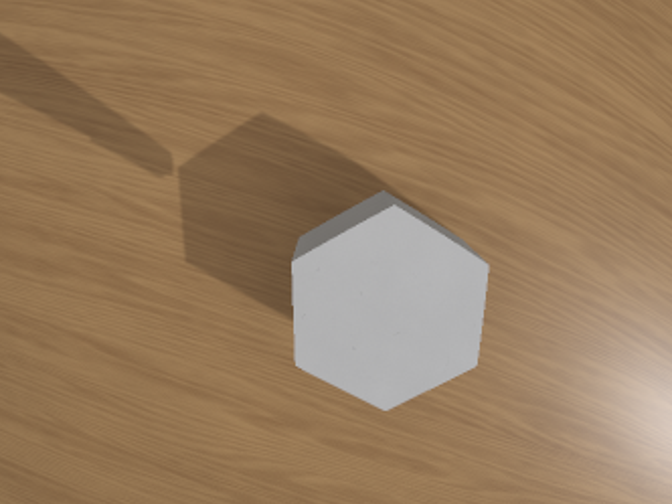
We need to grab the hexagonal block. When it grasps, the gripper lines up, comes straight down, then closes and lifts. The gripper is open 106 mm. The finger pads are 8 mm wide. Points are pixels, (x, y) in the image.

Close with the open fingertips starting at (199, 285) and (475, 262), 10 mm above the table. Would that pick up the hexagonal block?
Yes.
